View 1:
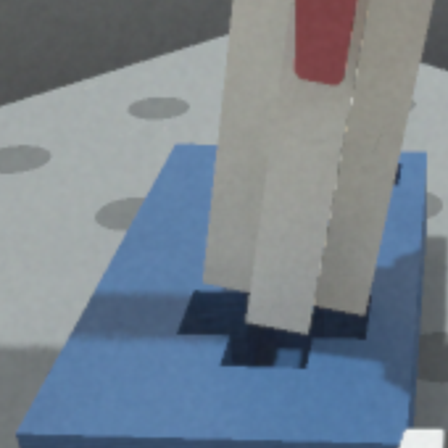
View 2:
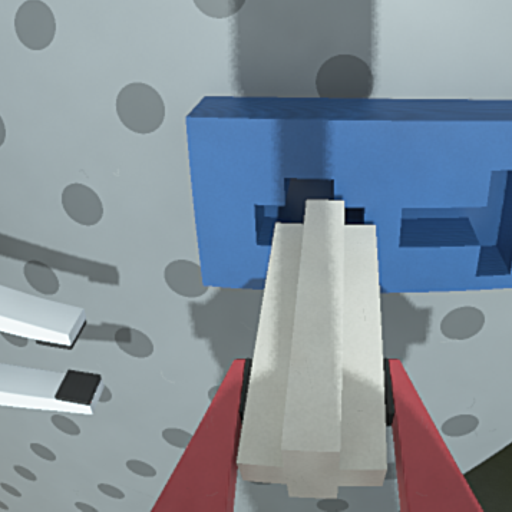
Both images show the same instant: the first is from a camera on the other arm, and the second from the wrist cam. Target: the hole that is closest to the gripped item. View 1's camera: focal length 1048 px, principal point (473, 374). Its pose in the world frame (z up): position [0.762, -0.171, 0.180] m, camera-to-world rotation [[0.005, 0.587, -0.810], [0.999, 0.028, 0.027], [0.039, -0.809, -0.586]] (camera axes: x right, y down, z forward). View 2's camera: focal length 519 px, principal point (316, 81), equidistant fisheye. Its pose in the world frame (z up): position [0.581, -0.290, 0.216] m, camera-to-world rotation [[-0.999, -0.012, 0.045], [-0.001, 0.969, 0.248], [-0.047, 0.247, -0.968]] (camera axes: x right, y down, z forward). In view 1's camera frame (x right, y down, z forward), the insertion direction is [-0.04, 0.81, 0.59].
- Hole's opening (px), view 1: (277, 314)
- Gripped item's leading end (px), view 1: (288, 284)
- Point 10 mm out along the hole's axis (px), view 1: (273, 269)
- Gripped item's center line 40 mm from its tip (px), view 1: (319, 93)
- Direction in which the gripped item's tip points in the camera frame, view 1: [-0.24, 0.79, 0.57]
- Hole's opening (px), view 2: (309, 227)
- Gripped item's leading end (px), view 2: (325, 237)
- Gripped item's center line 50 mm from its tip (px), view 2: (318, 368)
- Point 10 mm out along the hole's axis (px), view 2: (307, 243)
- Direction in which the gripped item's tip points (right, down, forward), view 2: [0.05, -0.44, 0.90]
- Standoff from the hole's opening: 3.6 mm
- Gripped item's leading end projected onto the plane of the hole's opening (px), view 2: (325, 232)
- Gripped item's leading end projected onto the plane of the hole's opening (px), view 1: (289, 299)
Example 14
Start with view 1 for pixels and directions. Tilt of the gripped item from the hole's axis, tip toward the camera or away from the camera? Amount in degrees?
Away, 2 deg
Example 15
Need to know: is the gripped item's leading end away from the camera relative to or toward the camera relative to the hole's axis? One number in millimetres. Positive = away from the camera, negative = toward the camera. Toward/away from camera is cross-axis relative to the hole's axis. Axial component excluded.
5.0
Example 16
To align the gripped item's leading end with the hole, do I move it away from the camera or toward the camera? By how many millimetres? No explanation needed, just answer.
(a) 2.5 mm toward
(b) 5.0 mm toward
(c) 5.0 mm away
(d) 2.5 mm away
b
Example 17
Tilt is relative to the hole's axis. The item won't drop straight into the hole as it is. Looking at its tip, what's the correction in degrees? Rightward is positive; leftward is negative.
+11°
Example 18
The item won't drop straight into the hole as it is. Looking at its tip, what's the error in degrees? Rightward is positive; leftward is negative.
-11°
